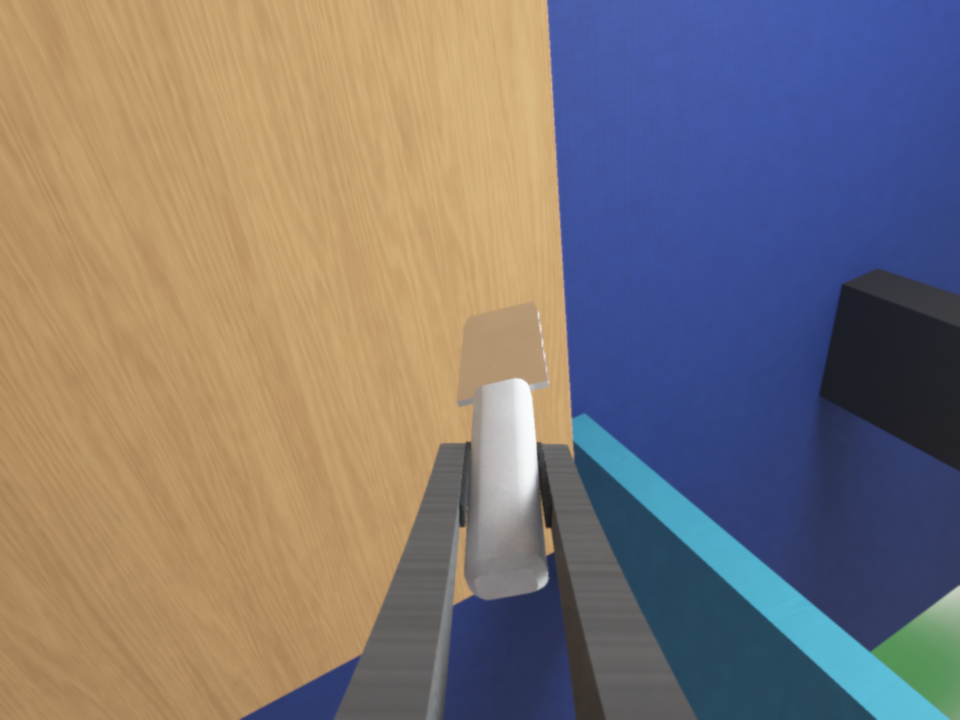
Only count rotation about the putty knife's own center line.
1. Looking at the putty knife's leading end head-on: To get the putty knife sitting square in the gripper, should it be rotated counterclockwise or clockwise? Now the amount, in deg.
counterclockwise, 15°
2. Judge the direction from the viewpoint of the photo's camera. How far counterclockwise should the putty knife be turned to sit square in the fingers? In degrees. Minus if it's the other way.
-15
